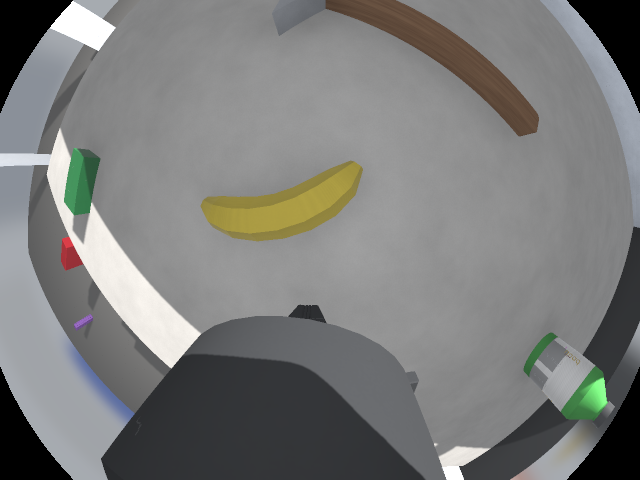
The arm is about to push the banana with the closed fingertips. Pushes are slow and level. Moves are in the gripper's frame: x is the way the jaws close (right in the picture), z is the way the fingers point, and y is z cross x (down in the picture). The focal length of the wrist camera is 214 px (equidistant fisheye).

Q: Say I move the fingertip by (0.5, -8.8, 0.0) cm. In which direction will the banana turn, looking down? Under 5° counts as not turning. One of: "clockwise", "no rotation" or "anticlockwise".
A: anticlockwise
